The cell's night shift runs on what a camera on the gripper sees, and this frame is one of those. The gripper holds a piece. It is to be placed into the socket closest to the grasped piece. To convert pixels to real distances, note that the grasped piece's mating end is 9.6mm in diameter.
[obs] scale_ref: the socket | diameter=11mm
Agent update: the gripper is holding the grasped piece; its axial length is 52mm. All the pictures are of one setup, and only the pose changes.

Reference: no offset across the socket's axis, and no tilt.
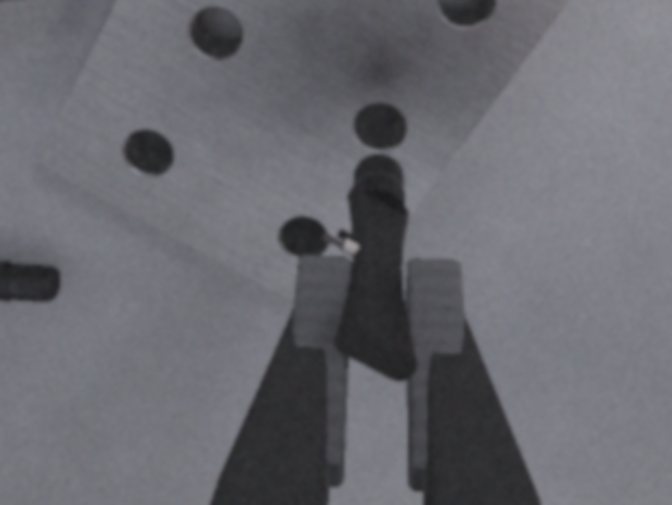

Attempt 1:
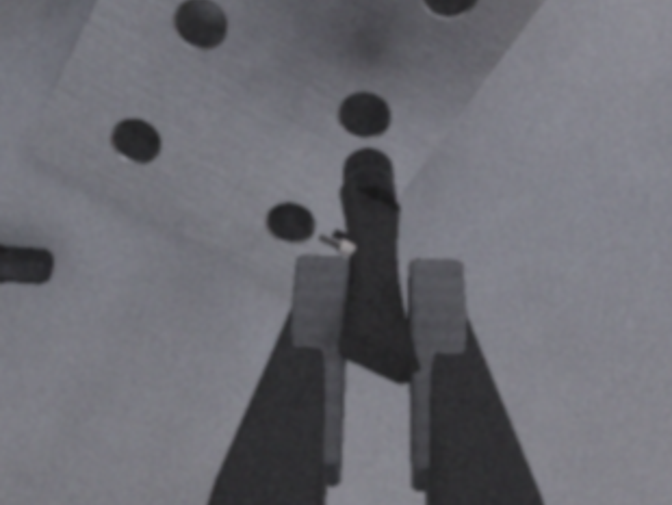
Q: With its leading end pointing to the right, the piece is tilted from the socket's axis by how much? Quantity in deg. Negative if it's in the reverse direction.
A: -2.8
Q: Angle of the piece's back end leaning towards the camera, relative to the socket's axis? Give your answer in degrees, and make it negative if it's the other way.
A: 0.2
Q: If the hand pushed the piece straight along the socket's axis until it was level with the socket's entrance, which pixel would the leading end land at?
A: (369,113)

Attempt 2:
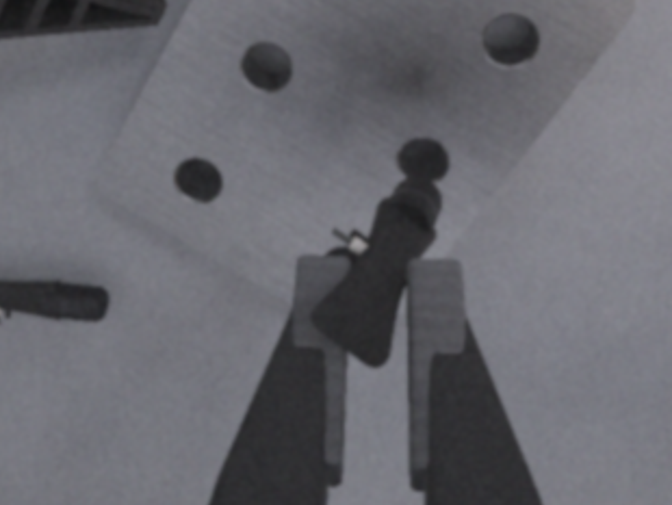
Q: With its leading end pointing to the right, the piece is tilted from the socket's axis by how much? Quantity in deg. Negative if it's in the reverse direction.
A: 9.5
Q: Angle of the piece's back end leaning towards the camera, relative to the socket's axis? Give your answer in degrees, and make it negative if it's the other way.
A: 6.3
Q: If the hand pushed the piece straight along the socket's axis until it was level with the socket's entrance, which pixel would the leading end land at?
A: (419,145)

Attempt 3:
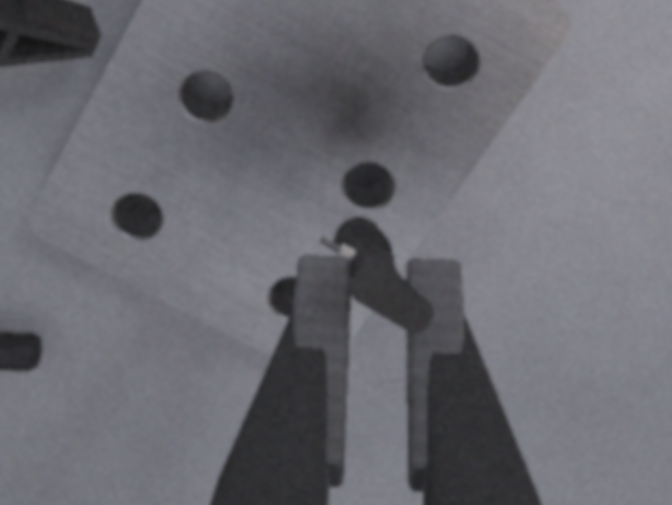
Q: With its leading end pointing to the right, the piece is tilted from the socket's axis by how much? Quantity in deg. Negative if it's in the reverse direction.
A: -4.7
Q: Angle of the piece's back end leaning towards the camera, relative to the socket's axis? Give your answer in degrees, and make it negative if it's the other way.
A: 19.7
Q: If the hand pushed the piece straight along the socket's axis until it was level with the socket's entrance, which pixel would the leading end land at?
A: (355,192)

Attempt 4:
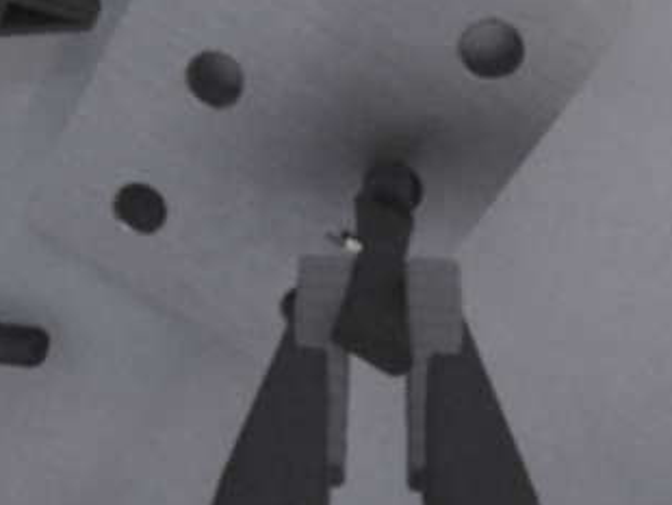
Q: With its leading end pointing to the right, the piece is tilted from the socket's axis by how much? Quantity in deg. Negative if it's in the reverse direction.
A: -1.2
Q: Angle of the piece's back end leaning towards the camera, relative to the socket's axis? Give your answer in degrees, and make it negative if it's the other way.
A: -0.9
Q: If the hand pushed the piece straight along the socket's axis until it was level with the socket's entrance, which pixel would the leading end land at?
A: (387,179)

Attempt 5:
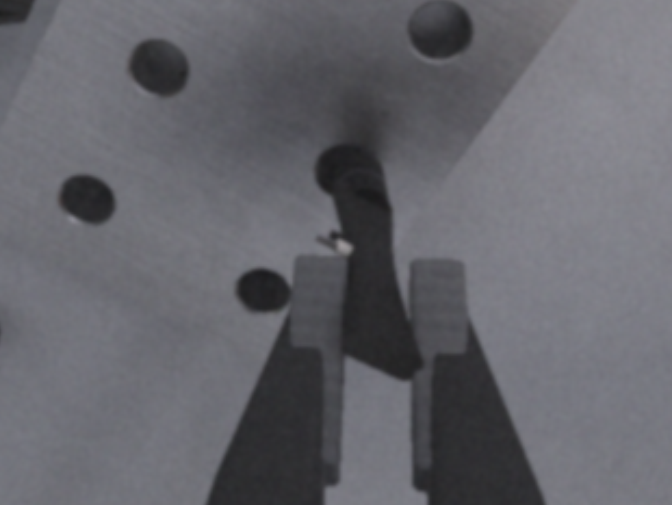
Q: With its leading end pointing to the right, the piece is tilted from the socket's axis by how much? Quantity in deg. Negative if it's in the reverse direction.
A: -4.2
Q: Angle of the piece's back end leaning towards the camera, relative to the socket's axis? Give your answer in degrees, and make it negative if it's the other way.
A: -0.5
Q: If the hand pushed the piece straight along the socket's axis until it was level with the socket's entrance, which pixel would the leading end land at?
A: (358,169)

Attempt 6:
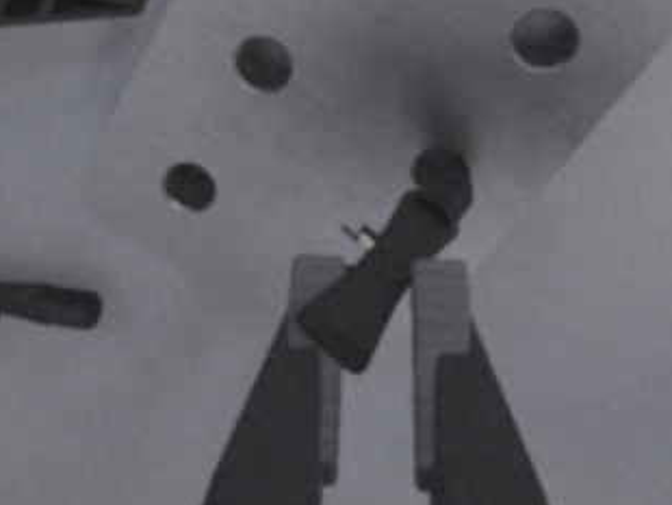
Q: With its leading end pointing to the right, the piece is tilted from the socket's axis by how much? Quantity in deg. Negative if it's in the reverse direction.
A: 15.8
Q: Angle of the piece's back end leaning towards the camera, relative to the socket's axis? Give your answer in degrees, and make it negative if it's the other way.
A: 2.6
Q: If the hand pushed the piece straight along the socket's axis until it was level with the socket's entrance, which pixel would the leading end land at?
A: (452,176)
